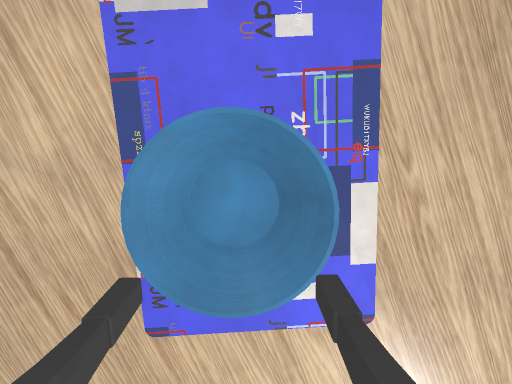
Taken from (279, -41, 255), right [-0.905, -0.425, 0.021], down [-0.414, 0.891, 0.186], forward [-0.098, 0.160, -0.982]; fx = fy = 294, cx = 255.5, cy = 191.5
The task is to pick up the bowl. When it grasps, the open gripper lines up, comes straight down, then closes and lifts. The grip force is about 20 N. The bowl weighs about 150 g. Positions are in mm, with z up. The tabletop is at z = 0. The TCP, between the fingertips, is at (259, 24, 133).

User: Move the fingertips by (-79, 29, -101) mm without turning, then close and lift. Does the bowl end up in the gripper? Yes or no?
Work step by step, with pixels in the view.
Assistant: Open fingertips: (263, 293) and (357, 291)
Their height above the table: 32 mm
Way in: a finger hits the bowl at (251, 313).
Answer: No

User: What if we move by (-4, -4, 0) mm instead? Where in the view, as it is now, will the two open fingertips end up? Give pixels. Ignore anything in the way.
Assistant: (152, 286) and (326, 283)

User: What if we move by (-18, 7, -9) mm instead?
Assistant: (179, 306) and (337, 303)
